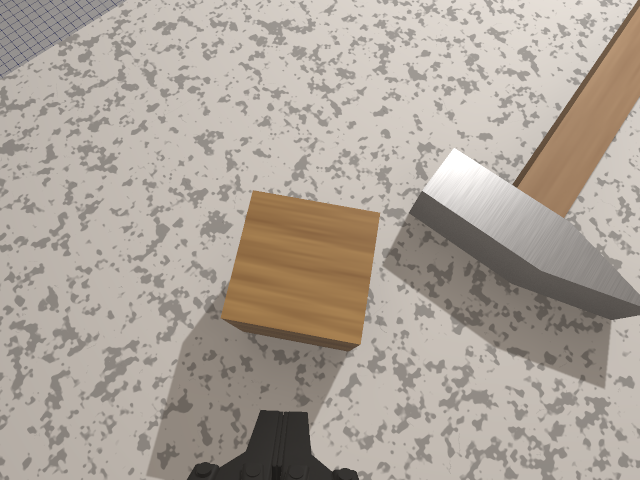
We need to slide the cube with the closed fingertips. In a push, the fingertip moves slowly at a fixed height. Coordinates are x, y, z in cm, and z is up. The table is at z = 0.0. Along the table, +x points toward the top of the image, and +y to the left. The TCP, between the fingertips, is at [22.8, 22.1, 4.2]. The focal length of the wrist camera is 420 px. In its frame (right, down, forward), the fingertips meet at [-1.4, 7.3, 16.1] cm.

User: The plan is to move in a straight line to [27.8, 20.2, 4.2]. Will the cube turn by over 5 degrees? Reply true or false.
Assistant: true

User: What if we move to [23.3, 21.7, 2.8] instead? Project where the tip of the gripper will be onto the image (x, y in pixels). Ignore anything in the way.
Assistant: [295, 413]

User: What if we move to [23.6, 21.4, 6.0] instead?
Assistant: [298, 411]

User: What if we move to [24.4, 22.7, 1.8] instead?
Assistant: [274, 383]

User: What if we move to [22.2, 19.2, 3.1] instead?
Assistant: [355, 441]

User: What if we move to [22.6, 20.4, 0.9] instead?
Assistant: [325, 426]

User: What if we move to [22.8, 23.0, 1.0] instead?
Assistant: [266, 420]
